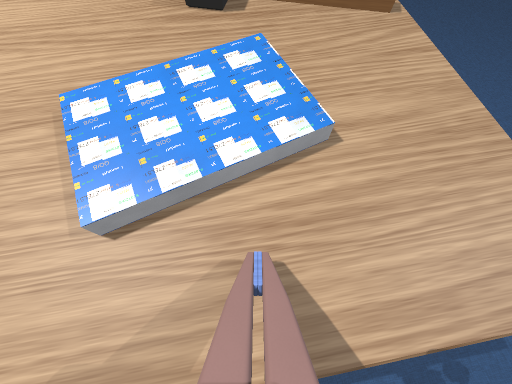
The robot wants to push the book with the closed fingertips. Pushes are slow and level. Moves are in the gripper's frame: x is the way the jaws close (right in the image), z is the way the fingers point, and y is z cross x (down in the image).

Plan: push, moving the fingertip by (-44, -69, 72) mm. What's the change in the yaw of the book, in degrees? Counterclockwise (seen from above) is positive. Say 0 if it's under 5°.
0
